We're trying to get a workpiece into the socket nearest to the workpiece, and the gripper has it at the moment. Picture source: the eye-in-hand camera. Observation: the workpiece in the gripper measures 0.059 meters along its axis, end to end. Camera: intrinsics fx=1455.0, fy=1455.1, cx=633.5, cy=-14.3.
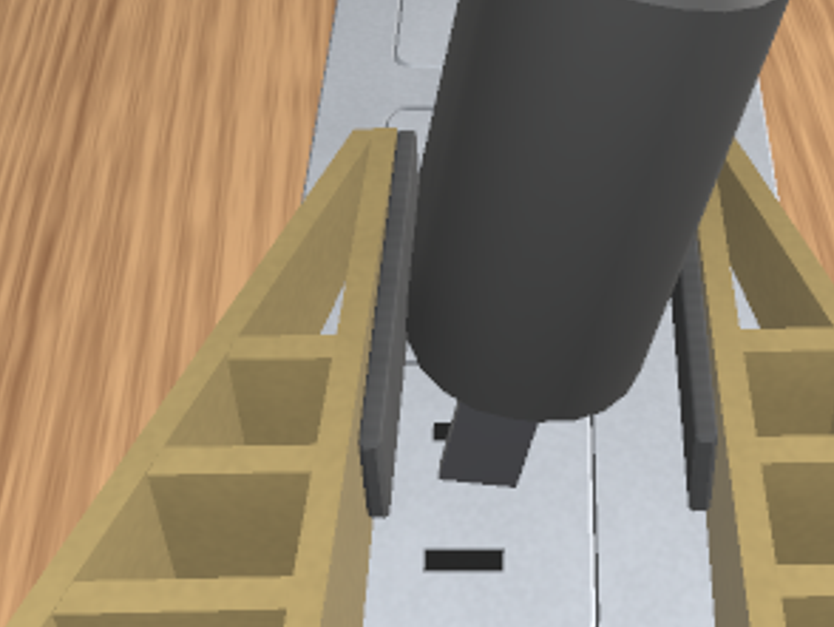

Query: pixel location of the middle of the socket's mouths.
[467, 493]

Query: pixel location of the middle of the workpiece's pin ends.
[480, 411]

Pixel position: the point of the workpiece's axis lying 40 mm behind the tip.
[587, 57]

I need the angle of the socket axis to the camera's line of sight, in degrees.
32°

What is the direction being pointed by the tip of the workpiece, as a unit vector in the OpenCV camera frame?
[-0.24, 0.77, 0.59]

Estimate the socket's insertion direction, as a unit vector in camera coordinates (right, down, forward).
[-0.08, 0.77, 0.63]

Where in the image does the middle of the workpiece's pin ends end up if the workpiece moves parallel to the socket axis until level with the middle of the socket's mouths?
[479, 494]

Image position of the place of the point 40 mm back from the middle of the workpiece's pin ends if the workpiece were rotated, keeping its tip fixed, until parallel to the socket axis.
[485, 57]

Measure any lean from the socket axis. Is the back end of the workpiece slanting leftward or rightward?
It slants rightward.

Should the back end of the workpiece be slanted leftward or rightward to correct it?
It should be slanted leftward.

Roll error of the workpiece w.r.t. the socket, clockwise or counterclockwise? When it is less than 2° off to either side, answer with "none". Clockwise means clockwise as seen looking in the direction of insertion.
none

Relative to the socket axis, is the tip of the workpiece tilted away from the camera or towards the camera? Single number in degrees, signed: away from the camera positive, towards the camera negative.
-1

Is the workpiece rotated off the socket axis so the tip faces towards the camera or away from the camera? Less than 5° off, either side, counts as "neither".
neither

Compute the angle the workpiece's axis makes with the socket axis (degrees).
10°
